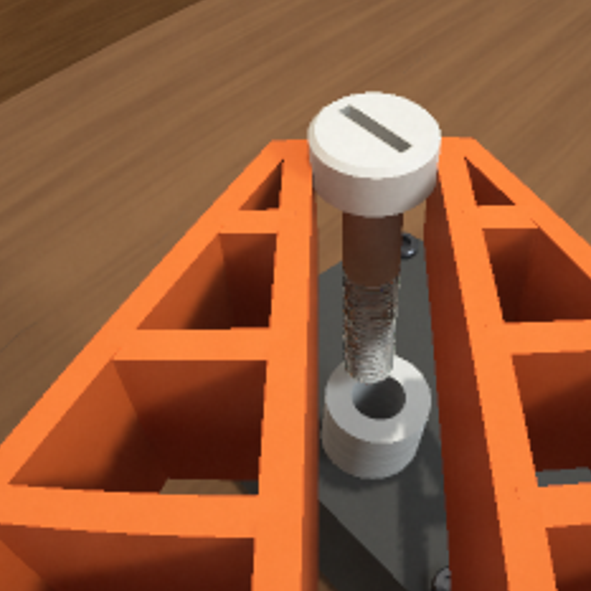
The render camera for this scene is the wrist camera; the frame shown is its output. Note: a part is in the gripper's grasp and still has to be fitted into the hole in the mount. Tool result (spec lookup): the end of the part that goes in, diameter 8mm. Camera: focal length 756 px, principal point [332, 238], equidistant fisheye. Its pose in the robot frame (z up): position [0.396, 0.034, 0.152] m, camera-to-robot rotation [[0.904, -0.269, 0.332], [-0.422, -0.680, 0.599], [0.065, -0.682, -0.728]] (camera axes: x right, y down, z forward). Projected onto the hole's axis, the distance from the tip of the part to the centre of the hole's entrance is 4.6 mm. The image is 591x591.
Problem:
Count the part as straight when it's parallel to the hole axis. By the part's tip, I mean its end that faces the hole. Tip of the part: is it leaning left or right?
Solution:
Right.

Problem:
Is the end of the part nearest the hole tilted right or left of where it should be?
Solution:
right

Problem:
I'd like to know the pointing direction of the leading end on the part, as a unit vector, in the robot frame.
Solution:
[0.08, -0.03, -1.00]

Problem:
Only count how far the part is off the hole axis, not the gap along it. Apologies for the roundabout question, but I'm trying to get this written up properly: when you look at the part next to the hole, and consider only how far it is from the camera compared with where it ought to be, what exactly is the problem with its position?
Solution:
It's too far from the camera

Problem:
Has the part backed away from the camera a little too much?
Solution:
Yes

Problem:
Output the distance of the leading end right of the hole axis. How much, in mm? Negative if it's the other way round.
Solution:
-3

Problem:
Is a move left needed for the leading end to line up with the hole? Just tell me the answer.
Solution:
No

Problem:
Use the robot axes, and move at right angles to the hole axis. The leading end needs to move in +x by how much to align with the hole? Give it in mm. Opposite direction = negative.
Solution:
1

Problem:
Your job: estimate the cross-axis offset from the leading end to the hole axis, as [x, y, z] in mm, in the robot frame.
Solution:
[0.5, -3.7, 0.0]

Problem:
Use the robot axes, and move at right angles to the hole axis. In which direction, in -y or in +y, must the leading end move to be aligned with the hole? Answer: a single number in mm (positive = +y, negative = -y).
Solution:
-4

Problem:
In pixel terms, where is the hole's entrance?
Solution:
[378, 396]

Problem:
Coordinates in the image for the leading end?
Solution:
[368, 364]

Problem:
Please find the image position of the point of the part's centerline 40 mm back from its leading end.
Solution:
[373, 180]

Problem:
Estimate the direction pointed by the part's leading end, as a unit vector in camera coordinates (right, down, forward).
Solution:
[0.02, 0.68, 0.73]

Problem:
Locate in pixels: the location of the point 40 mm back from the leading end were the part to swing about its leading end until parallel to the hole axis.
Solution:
[402, 180]

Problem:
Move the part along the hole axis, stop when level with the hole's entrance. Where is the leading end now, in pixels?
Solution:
[365, 379]

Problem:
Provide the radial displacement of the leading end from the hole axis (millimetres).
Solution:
4 mm
